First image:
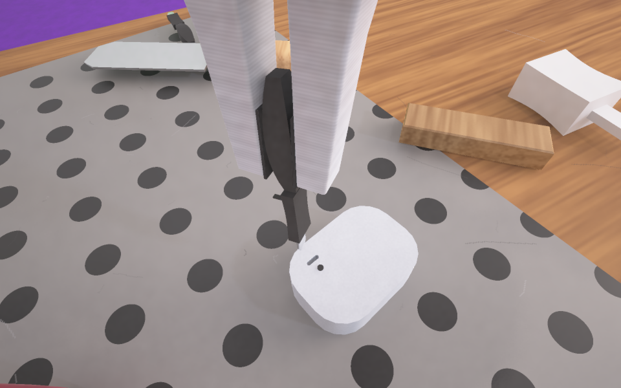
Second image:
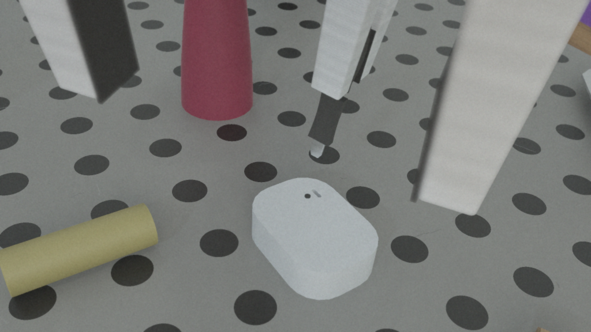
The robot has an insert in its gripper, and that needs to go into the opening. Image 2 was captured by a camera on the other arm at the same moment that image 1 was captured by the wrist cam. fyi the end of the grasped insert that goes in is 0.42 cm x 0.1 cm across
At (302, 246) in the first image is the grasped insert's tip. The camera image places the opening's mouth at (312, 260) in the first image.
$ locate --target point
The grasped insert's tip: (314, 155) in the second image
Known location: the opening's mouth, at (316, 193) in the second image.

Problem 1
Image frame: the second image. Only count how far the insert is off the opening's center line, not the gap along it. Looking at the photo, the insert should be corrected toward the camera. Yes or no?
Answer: Yes
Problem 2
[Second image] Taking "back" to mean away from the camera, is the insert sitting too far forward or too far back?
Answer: too far back
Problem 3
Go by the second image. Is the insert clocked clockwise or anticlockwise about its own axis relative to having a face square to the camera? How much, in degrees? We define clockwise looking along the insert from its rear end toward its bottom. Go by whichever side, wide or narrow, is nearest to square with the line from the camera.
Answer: Hard to tell from this view: probably between 36 degrees clockwise and 7 degrees clockwise. A closer look or another angle would help.
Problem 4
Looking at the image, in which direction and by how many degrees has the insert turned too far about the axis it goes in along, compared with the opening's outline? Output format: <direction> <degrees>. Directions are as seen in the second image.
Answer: counterclockwise 25
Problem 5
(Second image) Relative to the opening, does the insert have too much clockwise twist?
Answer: No.
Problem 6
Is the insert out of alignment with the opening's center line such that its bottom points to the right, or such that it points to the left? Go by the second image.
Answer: Left
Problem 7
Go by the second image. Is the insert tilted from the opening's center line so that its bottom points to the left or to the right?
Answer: Left
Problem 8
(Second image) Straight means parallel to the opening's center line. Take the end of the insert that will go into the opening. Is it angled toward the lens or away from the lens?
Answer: Toward the lens
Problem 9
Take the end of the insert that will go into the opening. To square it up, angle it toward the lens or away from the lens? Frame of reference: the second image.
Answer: Away from the lens
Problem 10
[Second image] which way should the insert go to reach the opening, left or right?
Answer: right
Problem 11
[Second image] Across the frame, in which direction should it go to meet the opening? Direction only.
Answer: right
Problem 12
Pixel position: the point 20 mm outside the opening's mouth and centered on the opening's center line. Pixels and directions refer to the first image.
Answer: (311, 226)
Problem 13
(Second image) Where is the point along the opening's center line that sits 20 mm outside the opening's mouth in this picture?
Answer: (322, 143)
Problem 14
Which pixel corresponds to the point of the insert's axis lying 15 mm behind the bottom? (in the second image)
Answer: (327, 116)
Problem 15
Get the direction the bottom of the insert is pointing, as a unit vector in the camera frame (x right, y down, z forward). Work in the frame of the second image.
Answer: [-0.24, 0.78, 0.58]
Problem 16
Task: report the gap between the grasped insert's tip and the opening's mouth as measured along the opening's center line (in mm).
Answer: 12.8 mm
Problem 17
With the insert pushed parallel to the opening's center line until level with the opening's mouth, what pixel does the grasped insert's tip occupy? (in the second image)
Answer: (310, 186)
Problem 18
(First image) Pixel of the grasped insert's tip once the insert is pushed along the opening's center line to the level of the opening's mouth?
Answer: (304, 266)
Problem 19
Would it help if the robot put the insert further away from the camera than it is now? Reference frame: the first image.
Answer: Yes
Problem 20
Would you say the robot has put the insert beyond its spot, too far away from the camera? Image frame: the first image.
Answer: No
